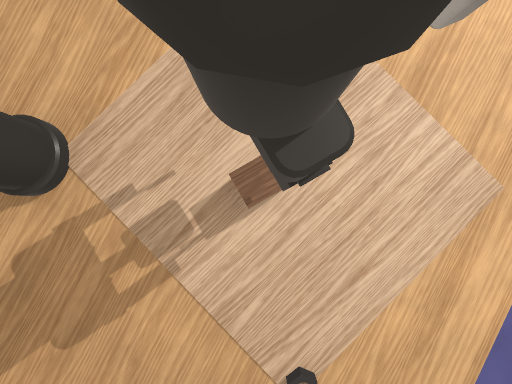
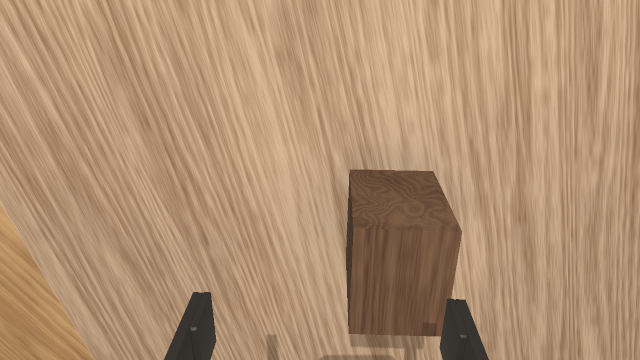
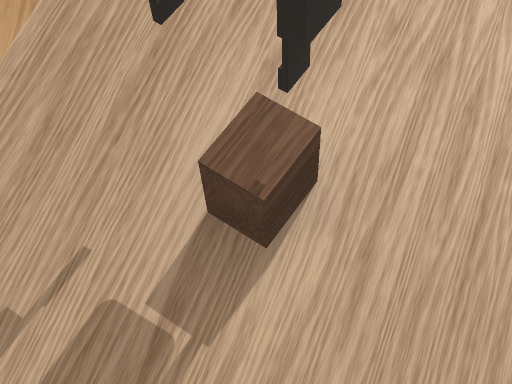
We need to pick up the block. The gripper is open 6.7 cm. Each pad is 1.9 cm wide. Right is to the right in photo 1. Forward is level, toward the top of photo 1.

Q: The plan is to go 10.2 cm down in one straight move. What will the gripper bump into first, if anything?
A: The block
